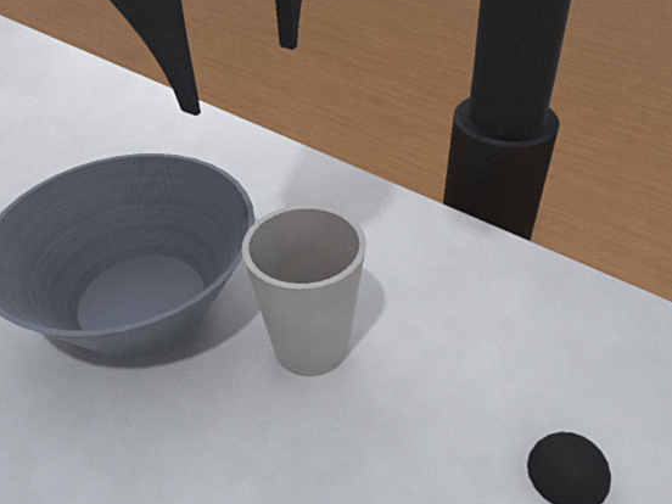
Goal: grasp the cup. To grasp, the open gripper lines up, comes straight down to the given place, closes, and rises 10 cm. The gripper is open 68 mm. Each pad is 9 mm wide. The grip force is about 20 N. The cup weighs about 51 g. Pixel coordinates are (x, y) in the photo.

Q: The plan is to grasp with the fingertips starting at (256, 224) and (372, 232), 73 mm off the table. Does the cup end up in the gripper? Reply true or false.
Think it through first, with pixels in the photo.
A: Way in: clear.
The fingers overlap it by 13 mm from their tips.
They meet a corner or a slope.
That's too steep for friction to hold.
Answer: false
